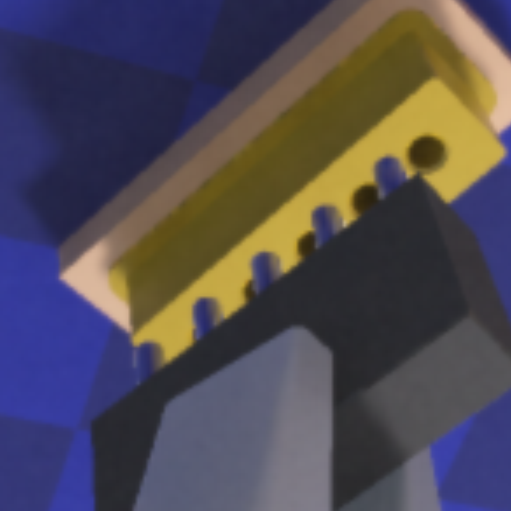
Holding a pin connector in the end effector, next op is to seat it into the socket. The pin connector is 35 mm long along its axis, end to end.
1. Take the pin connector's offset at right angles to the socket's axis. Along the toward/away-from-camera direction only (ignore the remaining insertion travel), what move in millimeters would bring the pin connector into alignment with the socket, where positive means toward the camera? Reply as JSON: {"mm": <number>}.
{"mm": -5.6}
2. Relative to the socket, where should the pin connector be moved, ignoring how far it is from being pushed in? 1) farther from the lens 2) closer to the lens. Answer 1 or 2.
1
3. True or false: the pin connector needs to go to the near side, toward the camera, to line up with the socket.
False
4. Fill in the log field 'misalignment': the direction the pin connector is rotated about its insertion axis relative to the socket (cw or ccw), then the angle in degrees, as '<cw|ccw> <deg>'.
cw 3
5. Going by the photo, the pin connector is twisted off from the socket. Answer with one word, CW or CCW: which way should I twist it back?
CCW
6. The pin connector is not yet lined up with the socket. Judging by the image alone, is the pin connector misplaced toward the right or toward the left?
Toward the left
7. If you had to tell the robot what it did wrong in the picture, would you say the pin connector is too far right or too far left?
I'd say it's too far left.
